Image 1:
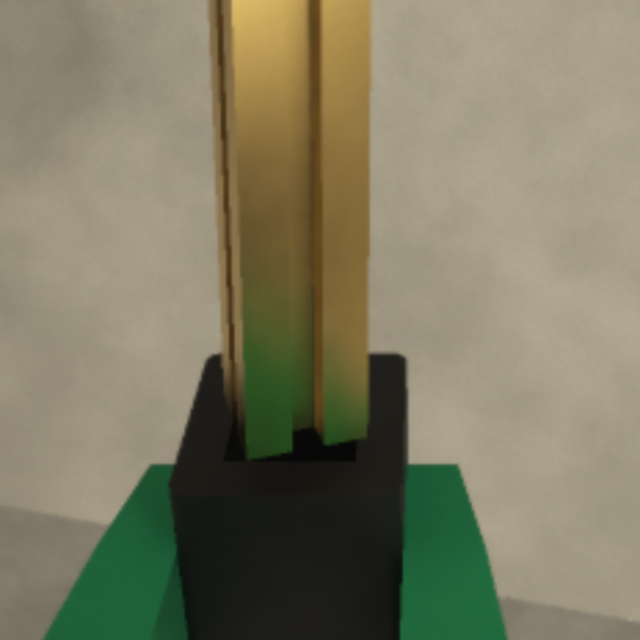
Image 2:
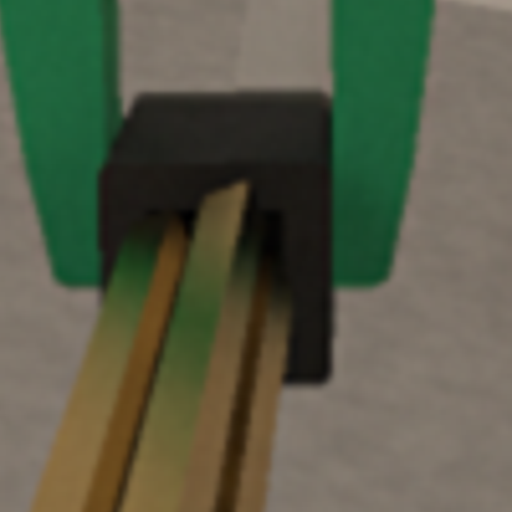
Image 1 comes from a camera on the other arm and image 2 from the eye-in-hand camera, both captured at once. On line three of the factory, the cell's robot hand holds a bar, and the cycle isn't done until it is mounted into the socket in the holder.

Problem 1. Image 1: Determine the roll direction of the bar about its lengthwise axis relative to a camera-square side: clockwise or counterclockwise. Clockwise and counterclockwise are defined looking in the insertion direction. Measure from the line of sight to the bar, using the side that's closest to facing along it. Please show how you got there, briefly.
Across its tip, its midline runs from [234, 425] to [350, 404]
Square to the camera, that would run from [233, 417] to [352, 411]
So it's rolled about 13° counterclockwise
So: Counterclockwise
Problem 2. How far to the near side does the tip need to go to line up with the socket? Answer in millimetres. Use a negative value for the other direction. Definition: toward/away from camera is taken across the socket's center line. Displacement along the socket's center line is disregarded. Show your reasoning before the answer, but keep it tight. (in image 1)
Image 1: tip at [293, 414], socket at [296, 418]
Image 2: tip at [212, 257], socket at [215, 276]
Let g be the gap along the axis, d the offset away from image 1's camera, and s the offset to the right in image 1
s ≈ -0.2 mm
In image 1 it looks 0.3 mm out along the axis: 0.78 g + 0.63 d = 0.3
In image 2 it looks -1.4 mm out along the axis: 0.29 g + 0.89 d + 0.35 s = -1.4
Solving: g = 2.2 mm, d = -2.2 mm
So: -2.2
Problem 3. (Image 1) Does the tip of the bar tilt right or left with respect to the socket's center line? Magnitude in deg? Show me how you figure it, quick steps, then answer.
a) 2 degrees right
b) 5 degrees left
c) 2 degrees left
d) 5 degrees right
Tip at [293, 414]
30 mm back along its center line: [288, 77]
If it were straight, that would be at [272, 90]
The difference has a component of 16.7 px right
At about 13.47 px/mm, that's 16.7 / 13.47 = 1.2 mm
Its rear end leans asin(1.2 / 30) = 2° that way, so its tip points left
So: c
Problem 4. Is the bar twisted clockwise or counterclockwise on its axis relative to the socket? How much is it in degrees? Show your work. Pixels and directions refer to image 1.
Across its tip, its midline runs from [234, 425] to [350, 404]
Matched to the socket, that would run from [234, 413] to [352, 416]
So it's rolled about 20° counterclockwise
So: 20 degrees counterclockwise
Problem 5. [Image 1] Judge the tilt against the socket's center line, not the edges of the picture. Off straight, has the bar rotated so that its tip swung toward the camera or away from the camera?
Toward the camera
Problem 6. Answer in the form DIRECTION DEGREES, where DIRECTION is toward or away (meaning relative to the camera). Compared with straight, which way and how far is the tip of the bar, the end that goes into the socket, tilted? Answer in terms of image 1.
toward 5
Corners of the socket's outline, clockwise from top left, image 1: [243, 378], [363, 378], [355, 461], [222, 461]
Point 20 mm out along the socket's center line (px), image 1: [283, 218]
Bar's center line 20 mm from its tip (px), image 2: [188, 361]
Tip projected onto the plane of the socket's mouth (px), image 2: [214, 250]
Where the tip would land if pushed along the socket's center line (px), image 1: [294, 434]
